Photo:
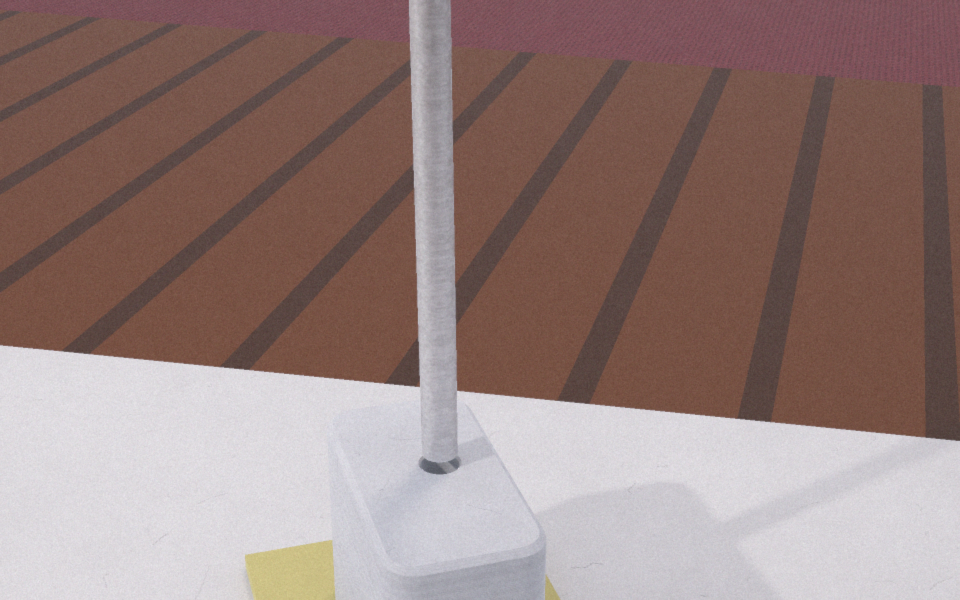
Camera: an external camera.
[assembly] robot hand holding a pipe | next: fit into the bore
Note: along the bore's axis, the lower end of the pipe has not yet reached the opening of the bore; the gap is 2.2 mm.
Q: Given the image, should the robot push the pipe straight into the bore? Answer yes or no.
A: Yes. It's lined up and straight, so slide it straight in.
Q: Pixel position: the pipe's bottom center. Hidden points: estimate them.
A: (439, 452)
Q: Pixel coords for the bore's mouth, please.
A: (440, 462)
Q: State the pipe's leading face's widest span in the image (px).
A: 36 px
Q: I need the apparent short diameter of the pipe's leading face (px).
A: 19 px
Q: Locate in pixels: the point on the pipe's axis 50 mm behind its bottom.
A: (434, 207)
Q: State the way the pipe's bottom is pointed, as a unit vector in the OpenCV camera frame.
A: [0.01, 0.90, 0.44]
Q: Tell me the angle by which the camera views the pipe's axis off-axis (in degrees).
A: 58°
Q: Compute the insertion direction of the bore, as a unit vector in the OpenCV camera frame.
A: [0.00, 0.90, 0.43]
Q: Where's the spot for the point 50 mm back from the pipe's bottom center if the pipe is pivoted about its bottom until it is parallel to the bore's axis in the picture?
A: (437, 206)
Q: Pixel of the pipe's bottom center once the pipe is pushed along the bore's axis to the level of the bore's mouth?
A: (440, 462)
